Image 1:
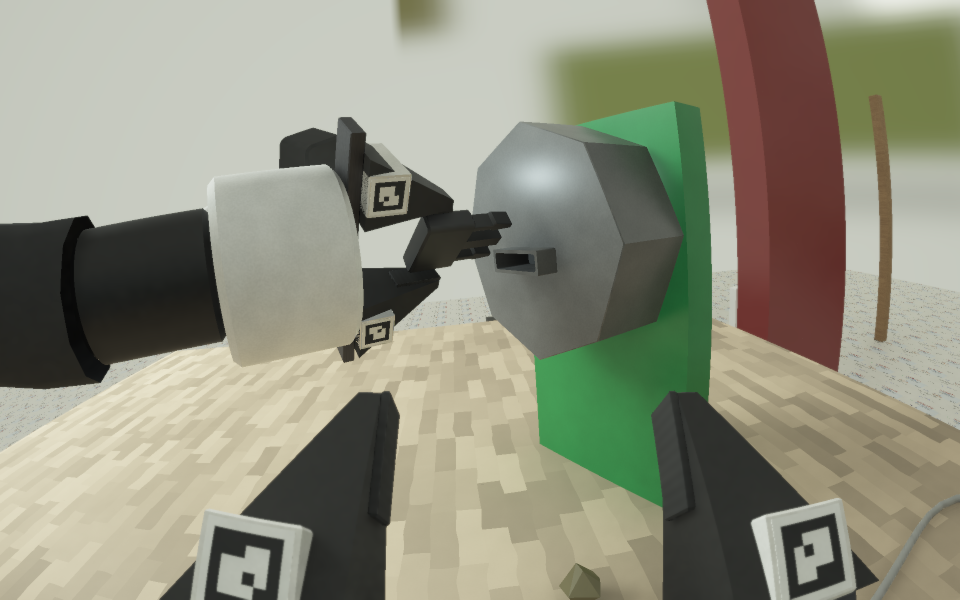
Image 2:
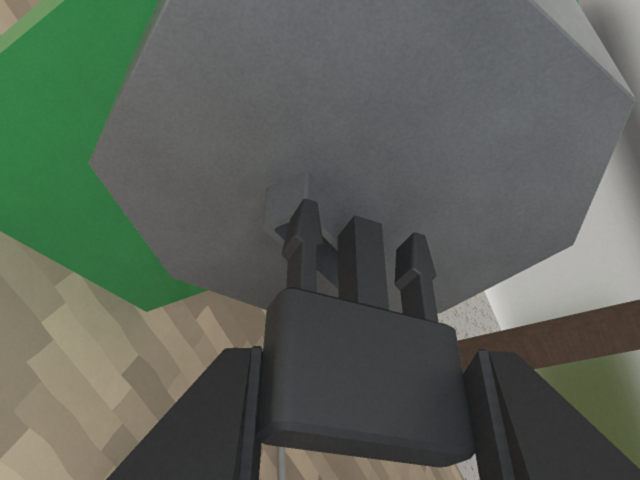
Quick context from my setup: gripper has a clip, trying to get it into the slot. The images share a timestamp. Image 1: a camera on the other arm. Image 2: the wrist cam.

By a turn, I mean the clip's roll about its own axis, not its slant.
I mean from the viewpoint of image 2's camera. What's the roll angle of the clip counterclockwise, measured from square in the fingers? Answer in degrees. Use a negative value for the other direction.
-24.0

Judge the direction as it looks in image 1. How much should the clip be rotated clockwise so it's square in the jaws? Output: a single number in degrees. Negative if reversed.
-24.0

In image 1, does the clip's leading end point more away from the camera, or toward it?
away

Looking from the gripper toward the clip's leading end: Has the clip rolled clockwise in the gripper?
yes
